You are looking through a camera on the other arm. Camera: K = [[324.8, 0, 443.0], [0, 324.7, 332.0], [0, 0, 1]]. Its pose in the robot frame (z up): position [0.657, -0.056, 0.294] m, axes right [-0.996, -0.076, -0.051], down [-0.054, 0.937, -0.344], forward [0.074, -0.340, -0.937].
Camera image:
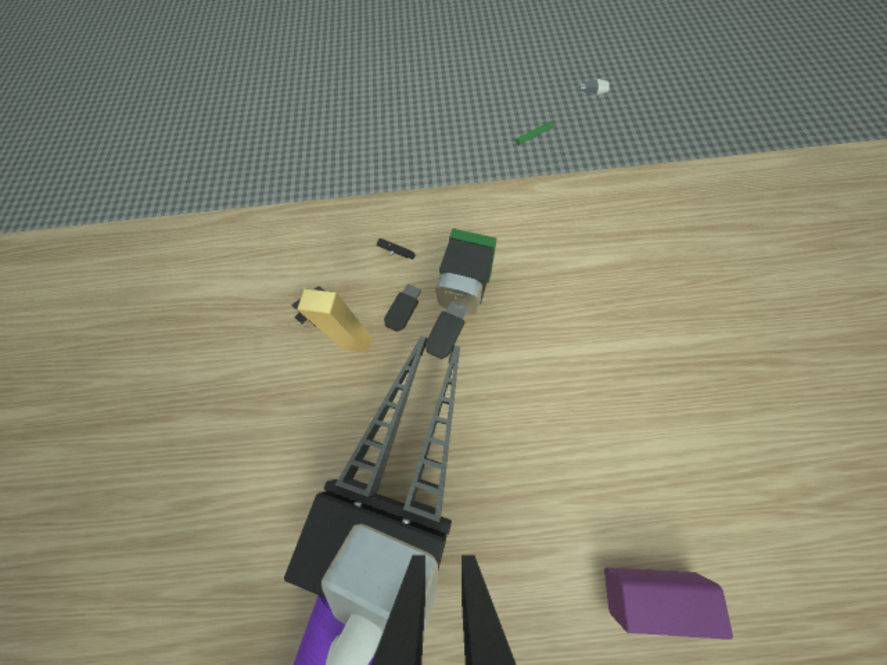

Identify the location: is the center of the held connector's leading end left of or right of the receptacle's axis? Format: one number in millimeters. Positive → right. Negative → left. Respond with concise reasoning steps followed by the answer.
Tip at (459, 304), receptacle at (455, 294)
Gap along the axis ≈ 3.6 mm
Pushed straight in, it lands at (460, 301)
Its miss has a component of 6.8 px right
Scale that way ≈ 1.19 px/mm
Offset = 6.8 / 1.19 = 5.7 mm
So: 5.7
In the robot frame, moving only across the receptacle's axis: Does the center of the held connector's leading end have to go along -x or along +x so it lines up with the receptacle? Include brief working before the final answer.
Move right ≈ -5.7 mm, along [-0.97, 0.21, -0.14]
Move farther from the camera ≈ -8.9 mm, along [0.14, -0.03, -0.99]
x: -5.7 × -0.97 + -8.9 × 0.14 = 4.3 mm
So: +x
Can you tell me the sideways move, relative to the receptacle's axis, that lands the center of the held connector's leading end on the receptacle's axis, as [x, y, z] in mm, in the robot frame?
[4.3, -0.9, 9.6]
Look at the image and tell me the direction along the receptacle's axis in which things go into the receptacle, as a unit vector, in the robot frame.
[-0.22, -0.98, 0.00]
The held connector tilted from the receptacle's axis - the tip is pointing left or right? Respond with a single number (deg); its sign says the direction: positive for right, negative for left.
8
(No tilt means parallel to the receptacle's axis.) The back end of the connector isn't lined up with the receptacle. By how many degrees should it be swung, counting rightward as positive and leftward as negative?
+8°
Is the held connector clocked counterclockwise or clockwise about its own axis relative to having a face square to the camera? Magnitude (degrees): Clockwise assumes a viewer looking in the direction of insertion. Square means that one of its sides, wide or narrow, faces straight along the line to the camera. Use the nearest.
Hard to tell from this view: probably between 18 deg clockwise and 16 deg counterclockwise. I'd look again from closer, or from another side.
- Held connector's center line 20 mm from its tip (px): (449, 324)
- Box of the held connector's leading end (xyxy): [450, 300, 468, 309]
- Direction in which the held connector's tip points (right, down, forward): [0.43, -0.87, 0.24]
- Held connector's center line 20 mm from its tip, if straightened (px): (452, 325)
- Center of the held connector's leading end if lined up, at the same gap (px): (454, 298)
